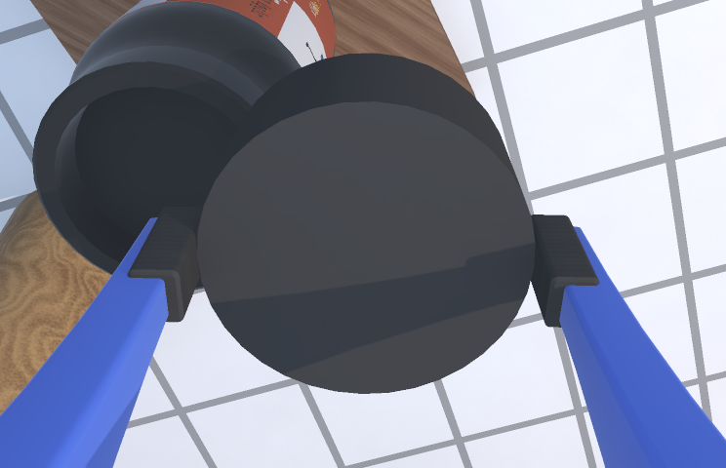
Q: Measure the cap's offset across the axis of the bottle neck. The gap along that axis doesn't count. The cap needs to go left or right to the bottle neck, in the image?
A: Left
